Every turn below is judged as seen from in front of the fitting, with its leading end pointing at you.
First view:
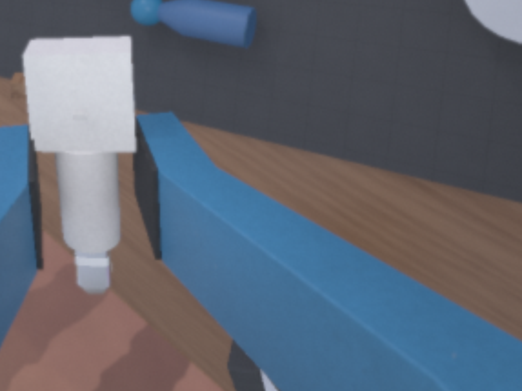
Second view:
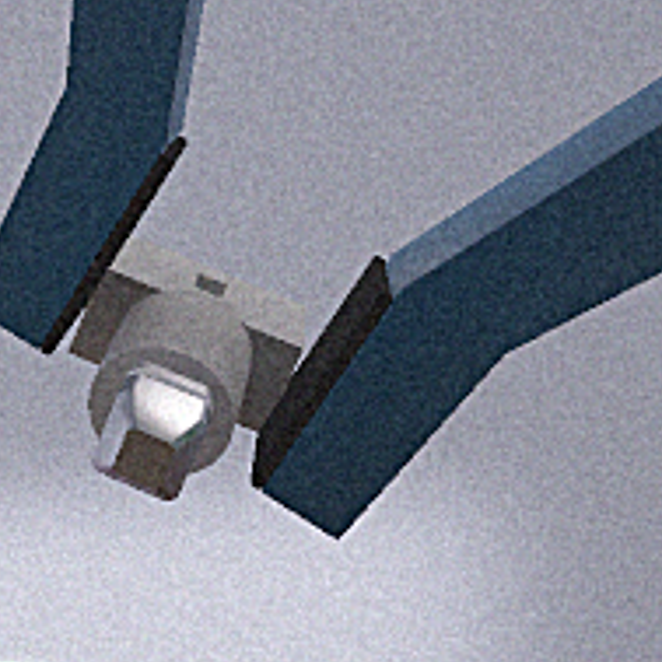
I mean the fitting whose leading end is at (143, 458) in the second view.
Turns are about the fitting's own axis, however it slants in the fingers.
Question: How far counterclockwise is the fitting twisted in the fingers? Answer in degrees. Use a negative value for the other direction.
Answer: 10
